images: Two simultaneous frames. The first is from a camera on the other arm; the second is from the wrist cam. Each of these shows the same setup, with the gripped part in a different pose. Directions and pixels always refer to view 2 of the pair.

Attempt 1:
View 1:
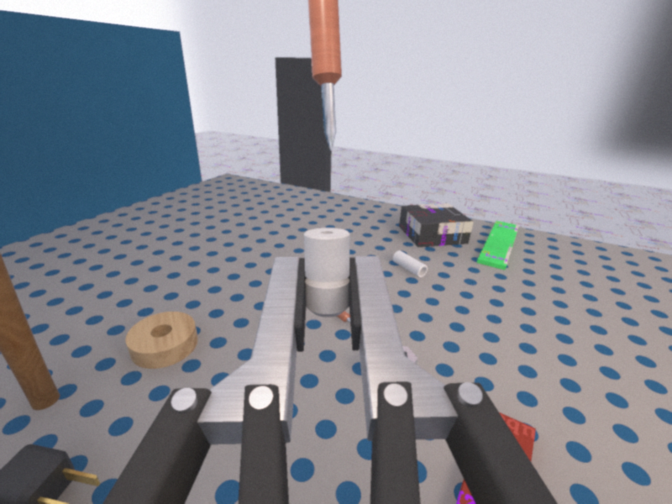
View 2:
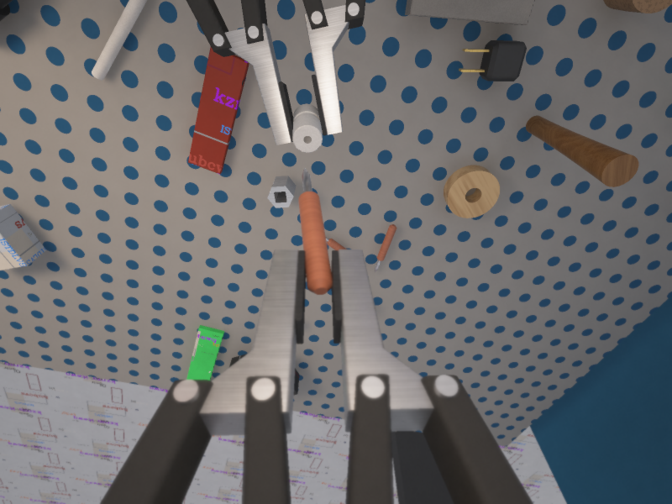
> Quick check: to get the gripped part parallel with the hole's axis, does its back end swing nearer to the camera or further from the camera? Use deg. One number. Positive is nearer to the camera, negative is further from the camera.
+5

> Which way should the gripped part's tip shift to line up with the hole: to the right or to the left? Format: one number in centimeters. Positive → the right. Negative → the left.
+0.14

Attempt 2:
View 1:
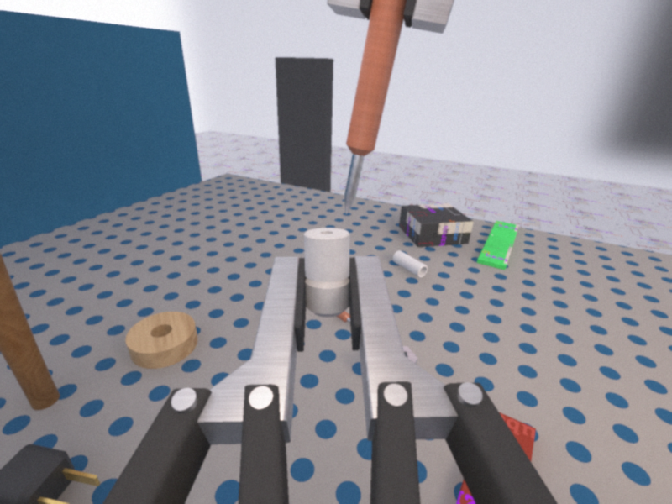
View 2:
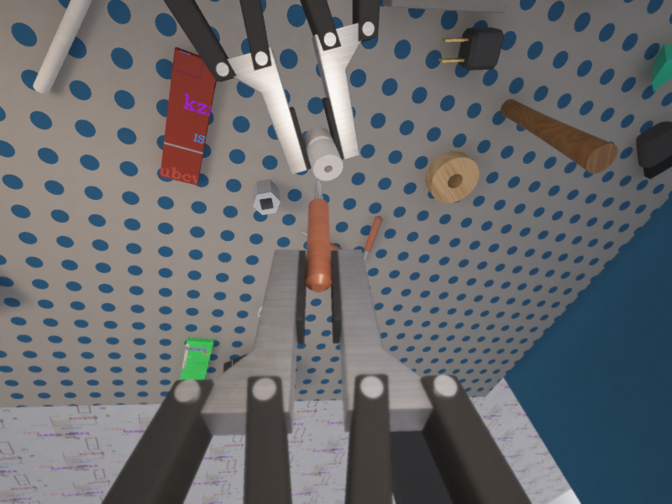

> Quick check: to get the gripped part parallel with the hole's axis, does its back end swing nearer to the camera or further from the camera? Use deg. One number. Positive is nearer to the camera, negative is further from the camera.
-11

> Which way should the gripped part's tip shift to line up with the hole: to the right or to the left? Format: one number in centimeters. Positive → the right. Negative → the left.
+0.55

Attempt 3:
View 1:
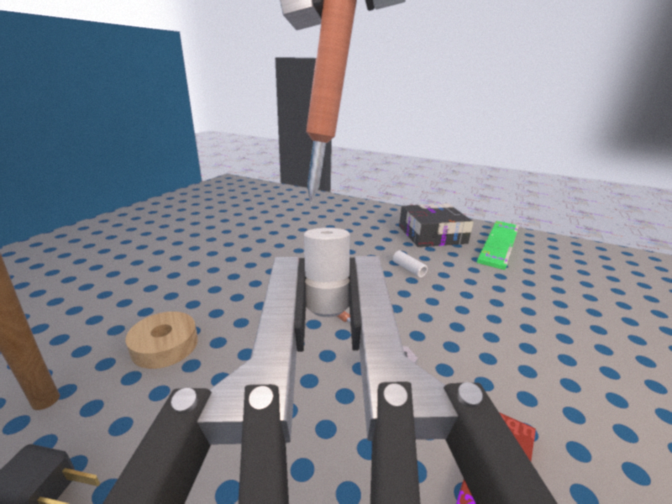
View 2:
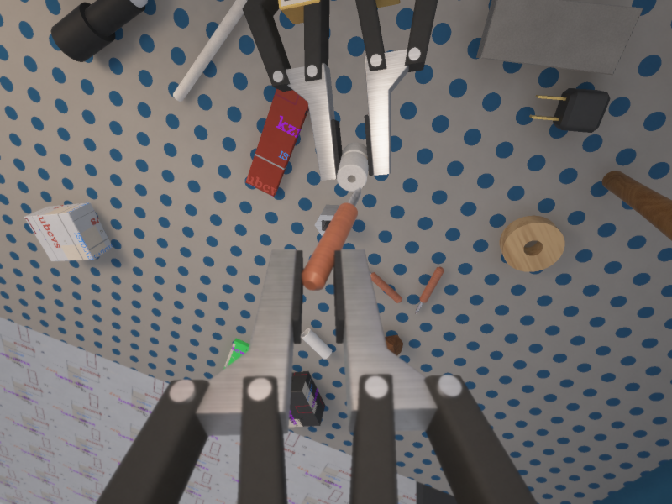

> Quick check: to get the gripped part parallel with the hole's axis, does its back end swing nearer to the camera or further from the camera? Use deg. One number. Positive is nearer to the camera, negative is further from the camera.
0

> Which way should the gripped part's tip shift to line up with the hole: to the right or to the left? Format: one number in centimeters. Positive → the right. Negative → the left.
-0.41

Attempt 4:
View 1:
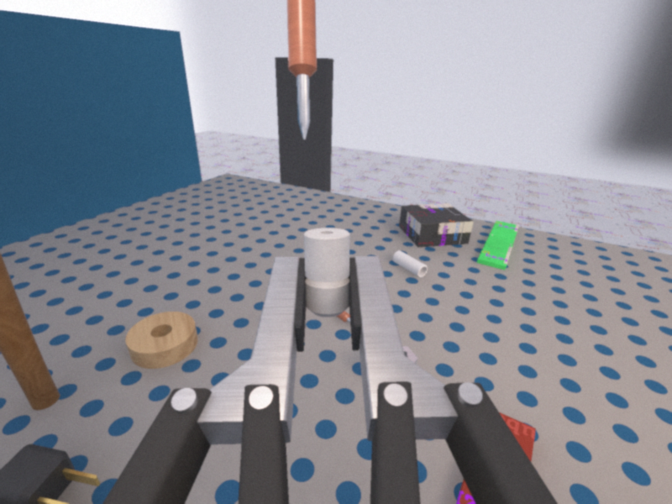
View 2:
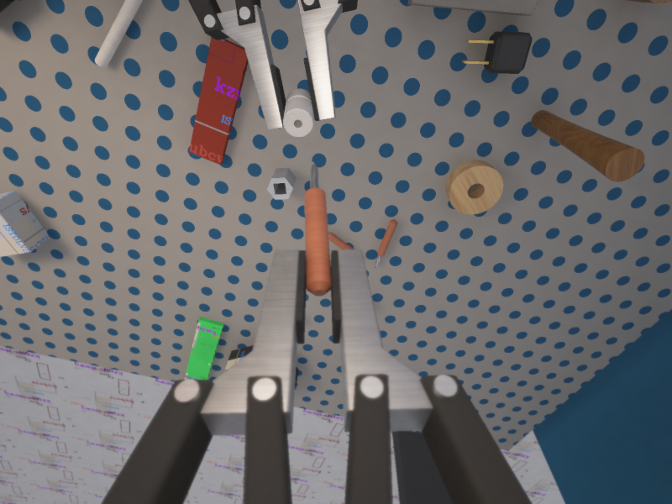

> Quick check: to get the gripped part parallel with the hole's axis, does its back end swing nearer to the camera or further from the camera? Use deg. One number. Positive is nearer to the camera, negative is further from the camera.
+9

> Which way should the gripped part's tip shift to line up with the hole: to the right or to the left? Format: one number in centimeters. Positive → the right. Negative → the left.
-0.70

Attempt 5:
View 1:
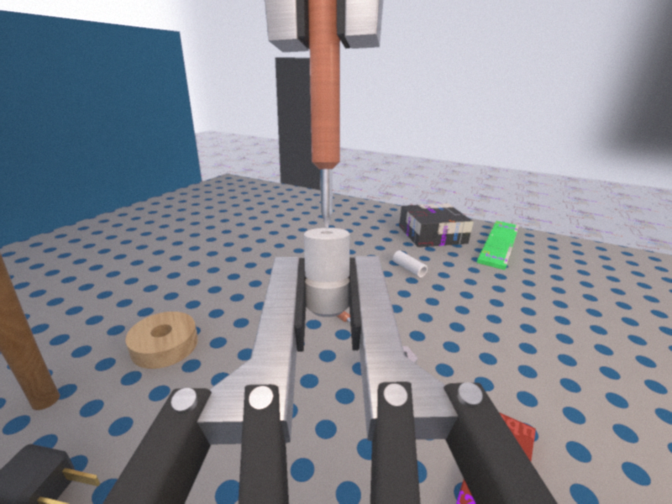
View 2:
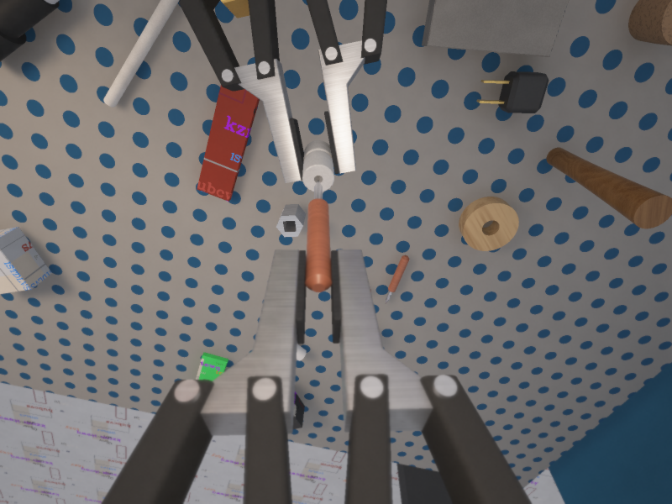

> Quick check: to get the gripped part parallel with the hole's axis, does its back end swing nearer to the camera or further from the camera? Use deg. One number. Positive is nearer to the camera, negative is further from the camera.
0

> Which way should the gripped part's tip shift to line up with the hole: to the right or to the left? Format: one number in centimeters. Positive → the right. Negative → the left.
0.00
